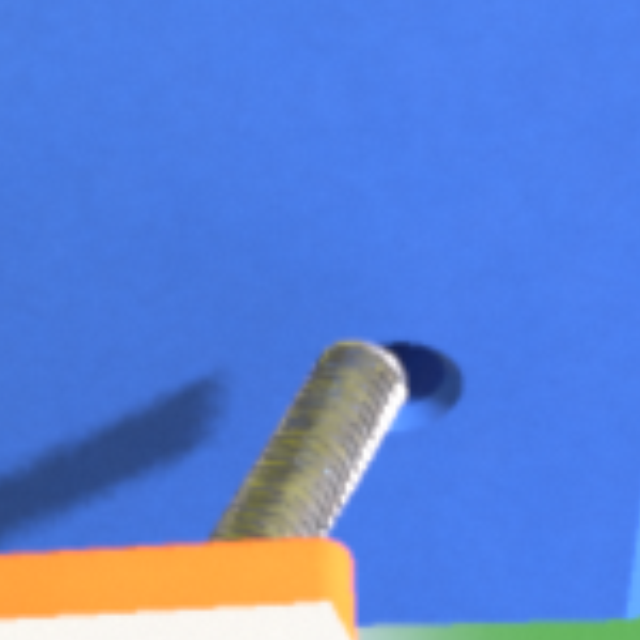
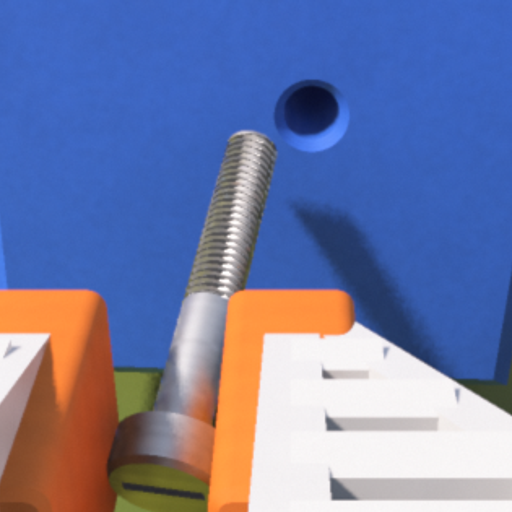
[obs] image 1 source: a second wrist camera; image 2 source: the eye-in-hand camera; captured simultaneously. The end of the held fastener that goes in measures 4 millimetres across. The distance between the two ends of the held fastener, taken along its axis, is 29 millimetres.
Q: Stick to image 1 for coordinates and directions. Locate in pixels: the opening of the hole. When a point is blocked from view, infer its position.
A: (395, 387)
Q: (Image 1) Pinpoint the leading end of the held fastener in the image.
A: (363, 375)
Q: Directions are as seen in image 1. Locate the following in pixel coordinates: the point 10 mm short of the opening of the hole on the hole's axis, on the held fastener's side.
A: (405, 574)
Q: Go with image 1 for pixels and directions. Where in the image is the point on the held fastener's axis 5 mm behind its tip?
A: (318, 451)
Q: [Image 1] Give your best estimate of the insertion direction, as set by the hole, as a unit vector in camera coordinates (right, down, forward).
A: [0.00, -0.86, 0.52]
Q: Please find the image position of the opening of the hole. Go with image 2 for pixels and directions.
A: (311, 116)
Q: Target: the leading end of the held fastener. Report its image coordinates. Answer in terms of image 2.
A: (252, 148)
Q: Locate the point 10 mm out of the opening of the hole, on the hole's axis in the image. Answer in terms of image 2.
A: (313, 168)
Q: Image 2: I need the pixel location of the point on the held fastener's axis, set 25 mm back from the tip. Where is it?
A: (179, 431)
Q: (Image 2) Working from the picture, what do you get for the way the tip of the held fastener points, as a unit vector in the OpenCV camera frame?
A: [0.17, -0.83, 0.54]
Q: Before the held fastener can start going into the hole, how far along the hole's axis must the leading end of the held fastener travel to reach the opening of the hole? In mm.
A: 3 mm
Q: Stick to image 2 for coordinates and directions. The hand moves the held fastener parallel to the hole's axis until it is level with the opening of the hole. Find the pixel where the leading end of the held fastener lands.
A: (253, 132)
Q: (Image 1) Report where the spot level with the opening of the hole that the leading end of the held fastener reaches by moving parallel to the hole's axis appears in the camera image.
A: (360, 318)
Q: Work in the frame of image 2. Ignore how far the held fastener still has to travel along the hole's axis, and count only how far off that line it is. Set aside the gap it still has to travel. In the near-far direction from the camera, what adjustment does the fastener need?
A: Move it nearer the camera.
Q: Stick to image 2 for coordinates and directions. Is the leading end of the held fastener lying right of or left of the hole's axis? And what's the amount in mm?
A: Left, 4 mm
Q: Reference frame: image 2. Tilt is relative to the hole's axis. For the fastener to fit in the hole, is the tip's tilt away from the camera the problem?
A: No
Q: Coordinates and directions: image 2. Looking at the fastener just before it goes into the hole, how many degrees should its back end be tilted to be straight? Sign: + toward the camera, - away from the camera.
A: +23°
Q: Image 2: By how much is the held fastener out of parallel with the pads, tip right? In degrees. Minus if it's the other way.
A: +10
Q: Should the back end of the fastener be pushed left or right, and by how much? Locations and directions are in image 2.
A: Right, 9°
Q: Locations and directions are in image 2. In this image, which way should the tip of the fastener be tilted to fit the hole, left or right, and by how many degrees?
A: Left, 9 degrees
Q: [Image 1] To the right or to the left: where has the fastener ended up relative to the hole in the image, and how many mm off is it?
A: To the left, 1 mm
